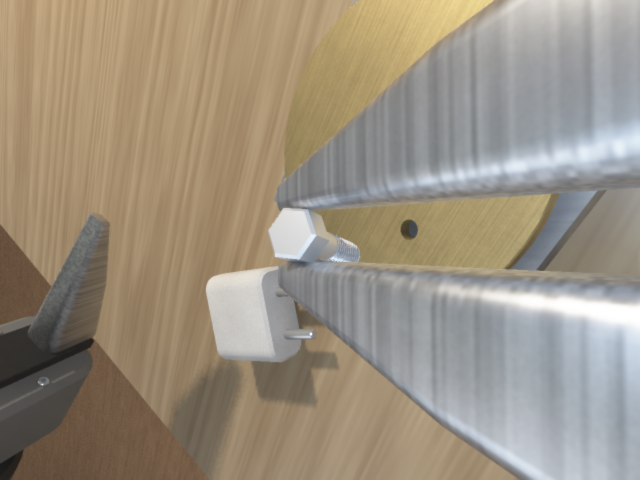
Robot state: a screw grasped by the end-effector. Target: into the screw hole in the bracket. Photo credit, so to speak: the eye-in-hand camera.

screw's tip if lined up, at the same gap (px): (315, 236)
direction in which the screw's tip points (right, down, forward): [0.48, 0.20, 0.85]
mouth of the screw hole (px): (409, 229)
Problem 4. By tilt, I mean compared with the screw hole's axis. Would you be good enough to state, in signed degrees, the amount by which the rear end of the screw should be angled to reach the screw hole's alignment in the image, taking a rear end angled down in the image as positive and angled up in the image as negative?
+13°
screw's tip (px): (348, 255)
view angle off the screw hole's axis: 34°
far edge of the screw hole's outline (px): (400, 230)
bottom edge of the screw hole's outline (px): (410, 239)
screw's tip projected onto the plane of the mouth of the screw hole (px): (441, 244)
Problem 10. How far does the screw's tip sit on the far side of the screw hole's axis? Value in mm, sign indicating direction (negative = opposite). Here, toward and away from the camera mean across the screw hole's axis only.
-11
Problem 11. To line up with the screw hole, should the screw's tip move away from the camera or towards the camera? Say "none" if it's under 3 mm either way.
away
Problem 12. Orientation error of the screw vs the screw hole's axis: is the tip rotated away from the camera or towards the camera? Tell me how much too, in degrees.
away, 17°
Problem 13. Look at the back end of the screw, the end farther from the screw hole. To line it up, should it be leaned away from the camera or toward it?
Away
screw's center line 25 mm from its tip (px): (291, 233)
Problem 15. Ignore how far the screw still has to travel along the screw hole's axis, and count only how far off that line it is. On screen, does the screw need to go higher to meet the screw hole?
Yes
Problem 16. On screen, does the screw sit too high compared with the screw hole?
No
